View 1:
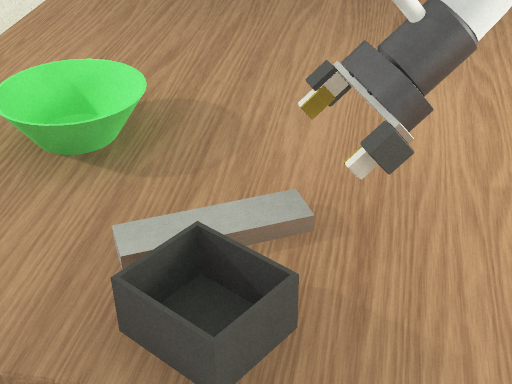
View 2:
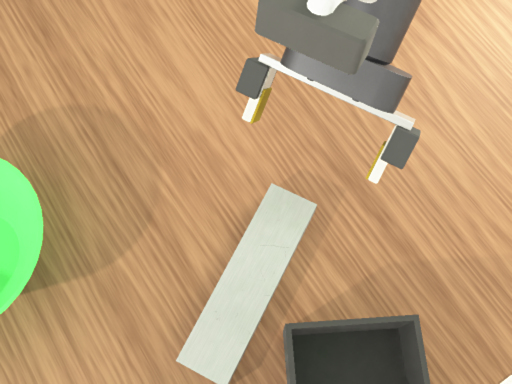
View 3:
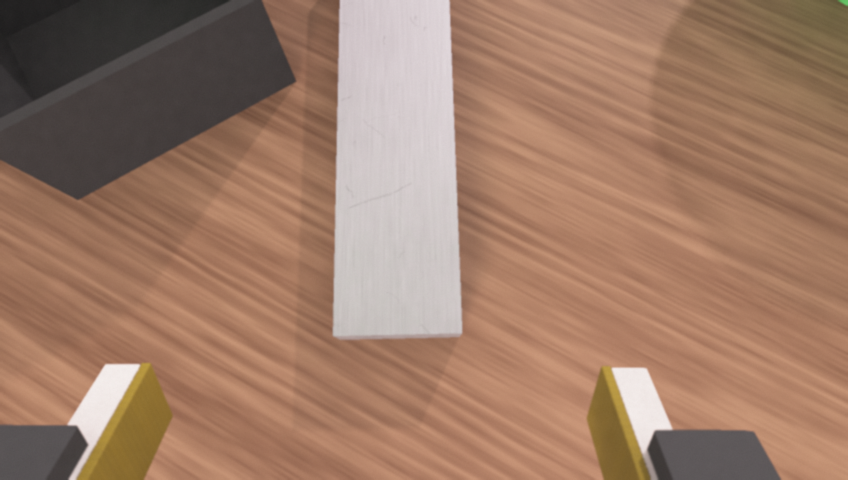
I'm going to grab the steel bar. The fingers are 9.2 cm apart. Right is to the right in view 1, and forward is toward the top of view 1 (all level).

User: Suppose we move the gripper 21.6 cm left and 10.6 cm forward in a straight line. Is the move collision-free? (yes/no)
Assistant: yes
